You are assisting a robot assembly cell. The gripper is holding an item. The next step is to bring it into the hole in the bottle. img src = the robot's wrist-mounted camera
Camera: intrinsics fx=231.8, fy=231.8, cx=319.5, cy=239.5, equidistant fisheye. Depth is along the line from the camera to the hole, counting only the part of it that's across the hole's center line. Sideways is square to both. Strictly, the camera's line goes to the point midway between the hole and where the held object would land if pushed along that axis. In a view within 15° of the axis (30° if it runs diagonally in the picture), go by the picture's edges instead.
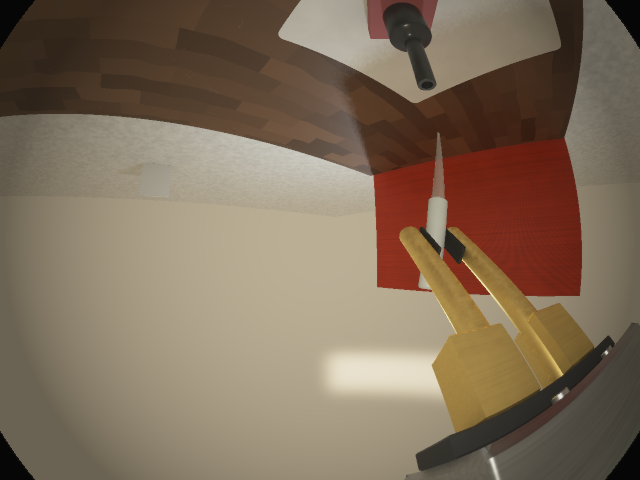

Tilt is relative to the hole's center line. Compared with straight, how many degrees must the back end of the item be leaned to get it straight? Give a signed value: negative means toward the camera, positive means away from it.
+12.2°
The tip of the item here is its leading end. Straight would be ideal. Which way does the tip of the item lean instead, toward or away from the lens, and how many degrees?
Away from the lens, 12.2°
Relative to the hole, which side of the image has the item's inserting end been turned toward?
Right
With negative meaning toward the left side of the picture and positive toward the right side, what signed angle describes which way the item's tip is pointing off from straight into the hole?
+7.3°
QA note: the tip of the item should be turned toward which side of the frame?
Left
